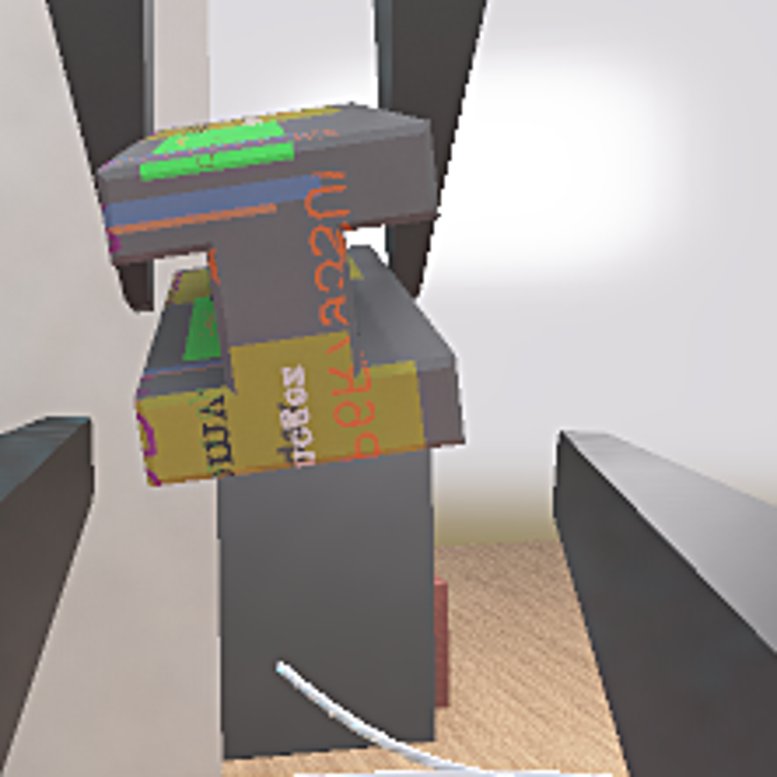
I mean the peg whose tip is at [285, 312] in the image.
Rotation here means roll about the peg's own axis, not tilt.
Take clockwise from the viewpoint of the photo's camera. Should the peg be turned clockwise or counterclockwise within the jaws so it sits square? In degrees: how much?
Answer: Clockwise, 7°
